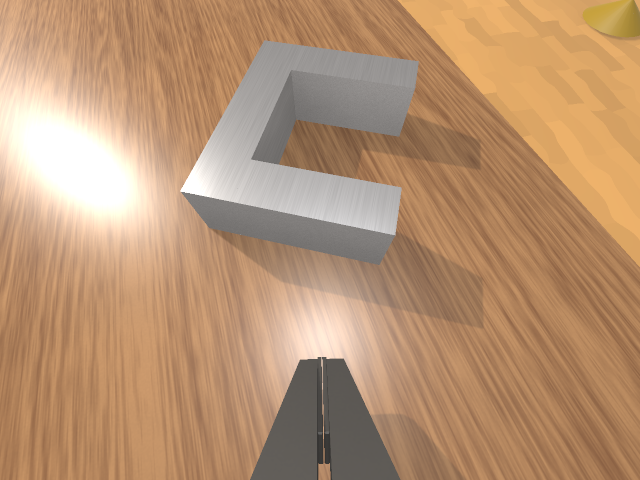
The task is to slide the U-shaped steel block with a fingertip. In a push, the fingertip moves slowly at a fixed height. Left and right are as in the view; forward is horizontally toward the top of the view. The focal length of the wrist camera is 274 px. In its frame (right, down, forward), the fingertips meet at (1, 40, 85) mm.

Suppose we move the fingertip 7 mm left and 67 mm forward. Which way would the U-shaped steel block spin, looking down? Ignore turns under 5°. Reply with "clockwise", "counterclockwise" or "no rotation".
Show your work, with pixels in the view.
The push goes from (322, 369) to (304, 192).
In the view, it goes mostly up.
The center of mass is at (300, 139).
The push's line passes through the center of mass.
Pushing up, through the center of mass, slides it with almost no turn.
Answer: no rotation
